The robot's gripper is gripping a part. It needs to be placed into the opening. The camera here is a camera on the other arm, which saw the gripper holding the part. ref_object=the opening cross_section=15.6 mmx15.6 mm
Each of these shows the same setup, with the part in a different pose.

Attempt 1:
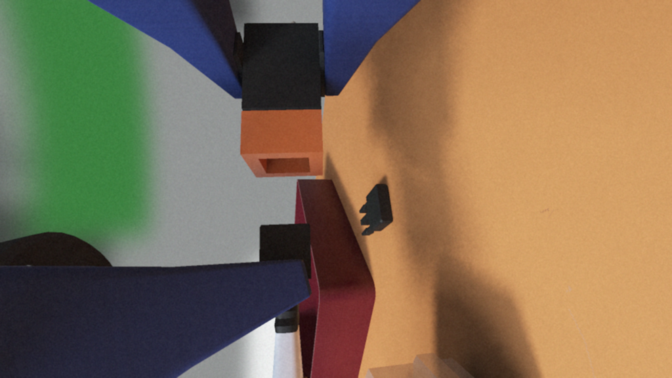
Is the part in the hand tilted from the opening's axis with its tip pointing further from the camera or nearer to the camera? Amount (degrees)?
1 degree nearer

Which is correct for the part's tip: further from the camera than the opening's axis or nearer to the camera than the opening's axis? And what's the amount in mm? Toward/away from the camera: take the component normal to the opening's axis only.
0.1 mm nearer
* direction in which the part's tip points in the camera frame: [-0.04, -0.97, 0.23]

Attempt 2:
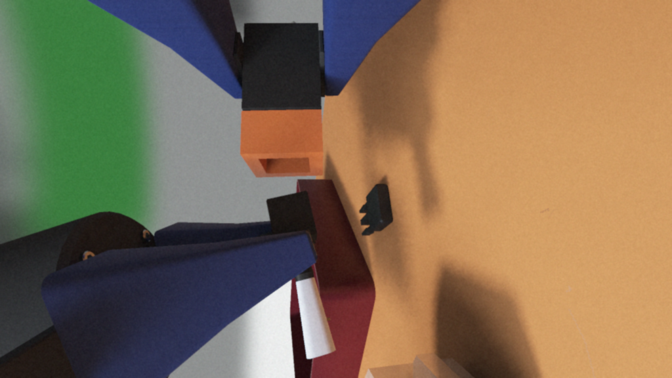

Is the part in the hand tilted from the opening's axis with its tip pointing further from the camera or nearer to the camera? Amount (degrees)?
5 degrees further

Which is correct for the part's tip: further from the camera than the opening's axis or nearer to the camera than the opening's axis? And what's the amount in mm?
16.3 mm further
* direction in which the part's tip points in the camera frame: [-0.25, -0.93, 0.29]

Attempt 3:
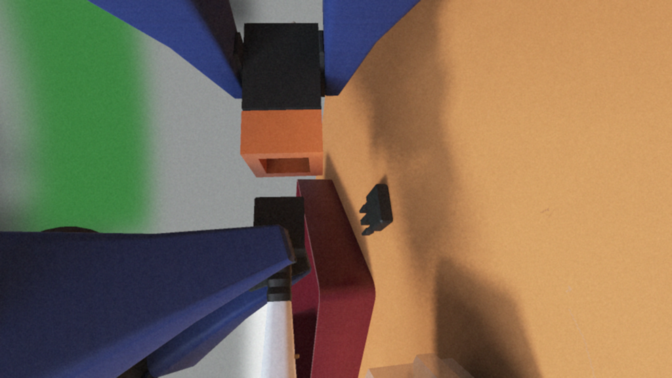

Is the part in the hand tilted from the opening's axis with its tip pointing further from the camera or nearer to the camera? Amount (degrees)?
7 degrees further

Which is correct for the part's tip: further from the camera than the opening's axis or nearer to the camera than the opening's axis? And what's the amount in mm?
0.0 mm
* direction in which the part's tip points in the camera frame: [-0.05, -0.93, 0.36]

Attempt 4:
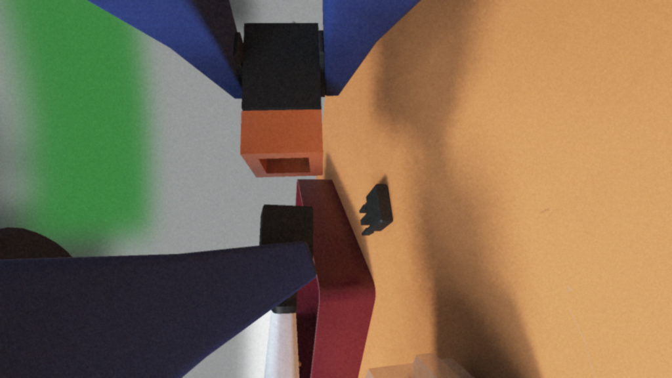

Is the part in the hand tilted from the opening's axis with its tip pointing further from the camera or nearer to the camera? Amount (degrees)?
1 degree further

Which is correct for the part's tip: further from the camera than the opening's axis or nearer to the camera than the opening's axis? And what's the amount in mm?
1.9 mm nearer
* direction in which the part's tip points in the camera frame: [-0.01, -0.96, 0.26]

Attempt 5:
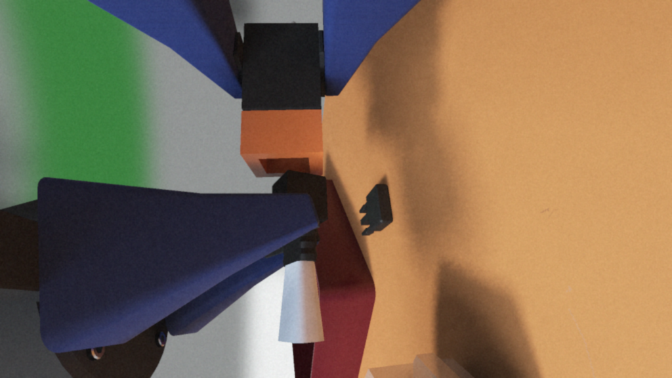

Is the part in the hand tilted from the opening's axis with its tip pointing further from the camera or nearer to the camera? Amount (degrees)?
7 degrees further

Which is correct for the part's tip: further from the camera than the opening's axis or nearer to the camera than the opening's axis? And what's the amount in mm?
9.8 mm further
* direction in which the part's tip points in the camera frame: [-0.05, -0.93, 0.36]

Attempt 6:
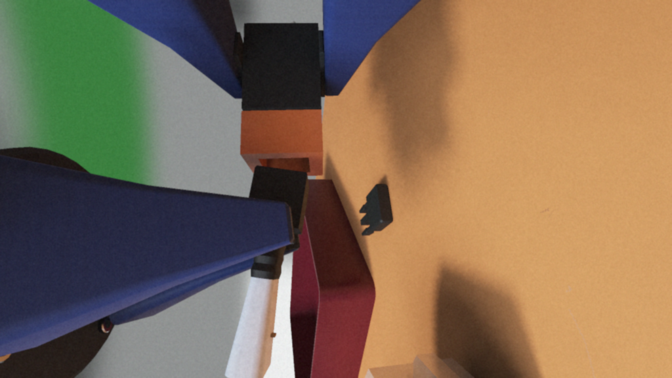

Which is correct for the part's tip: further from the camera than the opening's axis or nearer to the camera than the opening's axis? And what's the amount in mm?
8.9 mm nearer
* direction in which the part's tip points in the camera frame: [0.13, -0.96, 0.25]

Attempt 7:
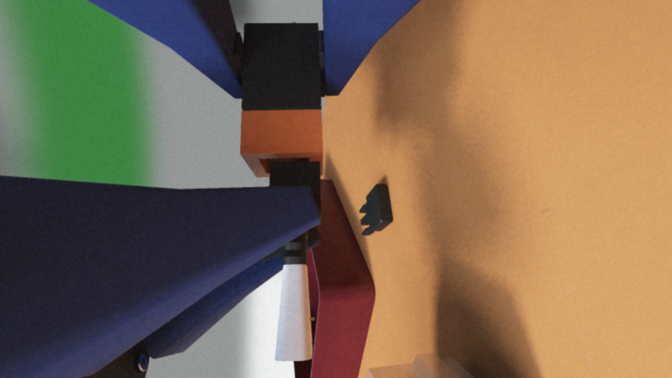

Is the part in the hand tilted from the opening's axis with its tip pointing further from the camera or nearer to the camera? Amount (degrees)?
4 degrees further

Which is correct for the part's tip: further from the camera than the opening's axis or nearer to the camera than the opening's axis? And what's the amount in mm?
4.8 mm nearer
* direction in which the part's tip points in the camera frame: [-0.03, -0.95, 0.31]

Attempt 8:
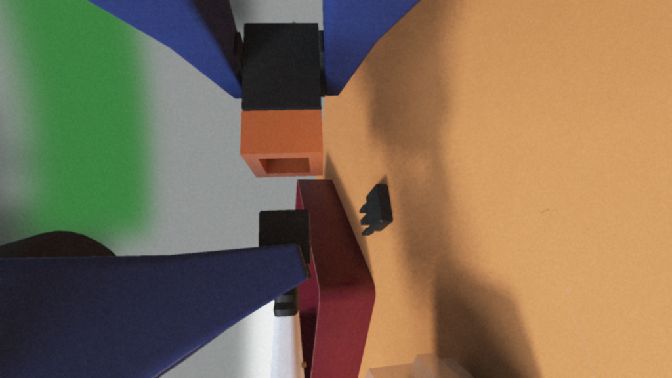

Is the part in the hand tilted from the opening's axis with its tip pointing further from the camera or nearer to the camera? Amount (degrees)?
0 degrees

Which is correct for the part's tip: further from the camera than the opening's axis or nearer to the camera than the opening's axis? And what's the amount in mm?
0.0 mm
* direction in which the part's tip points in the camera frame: [-0.04, -0.97, 0.24]
